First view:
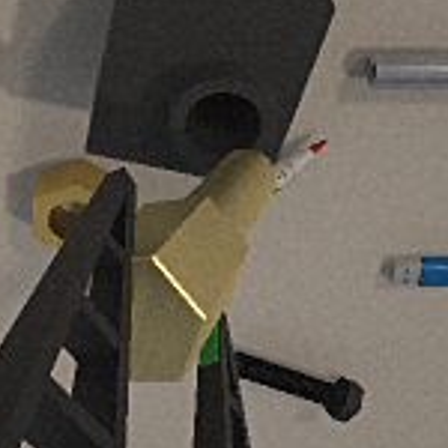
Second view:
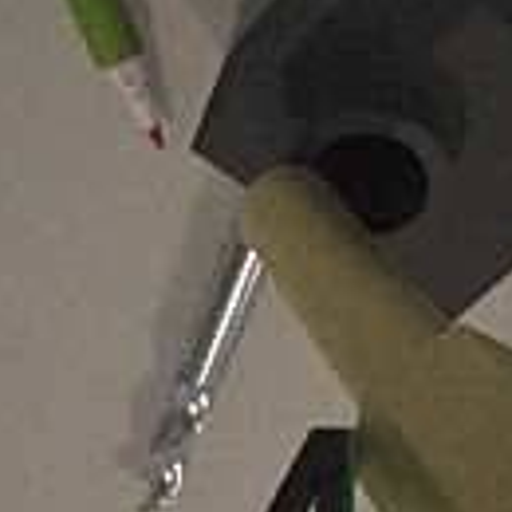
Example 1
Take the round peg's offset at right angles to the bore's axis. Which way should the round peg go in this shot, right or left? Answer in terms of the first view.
It should go left.

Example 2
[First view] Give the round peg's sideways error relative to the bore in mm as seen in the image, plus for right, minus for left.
+5.8 mm

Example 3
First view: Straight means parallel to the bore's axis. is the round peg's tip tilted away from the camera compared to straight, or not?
yes

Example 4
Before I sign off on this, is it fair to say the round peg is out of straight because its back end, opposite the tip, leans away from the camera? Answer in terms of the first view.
No

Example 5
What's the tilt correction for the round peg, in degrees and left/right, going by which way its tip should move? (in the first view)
14° left

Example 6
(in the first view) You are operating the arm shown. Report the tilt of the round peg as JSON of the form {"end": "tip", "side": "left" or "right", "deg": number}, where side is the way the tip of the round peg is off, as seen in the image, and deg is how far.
{"end": "tip", "side": "right", "deg": 14}

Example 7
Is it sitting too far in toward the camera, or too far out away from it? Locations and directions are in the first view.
Too far out away from it
